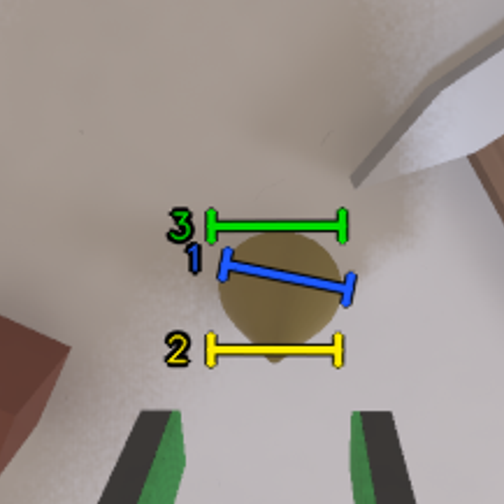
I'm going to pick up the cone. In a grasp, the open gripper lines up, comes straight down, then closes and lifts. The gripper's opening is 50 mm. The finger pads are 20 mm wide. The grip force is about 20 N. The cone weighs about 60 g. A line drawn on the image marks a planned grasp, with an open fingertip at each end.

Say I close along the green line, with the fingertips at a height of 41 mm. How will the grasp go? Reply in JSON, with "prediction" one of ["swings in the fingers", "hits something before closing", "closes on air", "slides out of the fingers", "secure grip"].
{"prediction": "closes on air"}
